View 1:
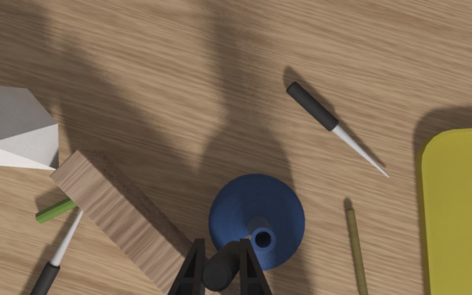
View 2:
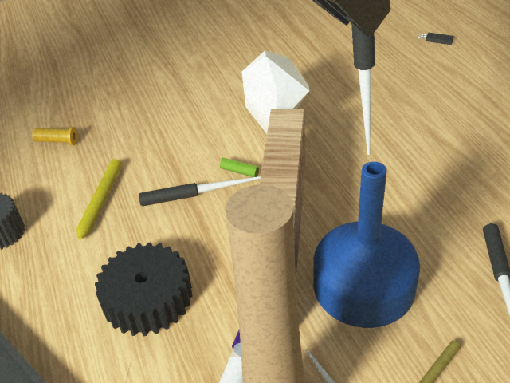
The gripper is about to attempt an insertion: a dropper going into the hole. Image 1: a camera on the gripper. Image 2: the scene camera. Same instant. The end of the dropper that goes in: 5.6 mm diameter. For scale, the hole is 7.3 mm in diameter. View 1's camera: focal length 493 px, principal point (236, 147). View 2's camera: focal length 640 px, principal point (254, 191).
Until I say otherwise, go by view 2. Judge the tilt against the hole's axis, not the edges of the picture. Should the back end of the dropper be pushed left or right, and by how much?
Right, 6°

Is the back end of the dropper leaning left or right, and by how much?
Left, 6°

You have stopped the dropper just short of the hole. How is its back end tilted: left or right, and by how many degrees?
Left, 6°

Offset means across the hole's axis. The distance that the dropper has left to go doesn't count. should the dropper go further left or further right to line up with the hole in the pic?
further right

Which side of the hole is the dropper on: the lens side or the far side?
the far side

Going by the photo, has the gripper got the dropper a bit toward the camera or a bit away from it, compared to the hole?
A bit away from the camera, 5 mm.

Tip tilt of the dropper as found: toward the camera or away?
As found, the tip is tilted 6° toward the camera.
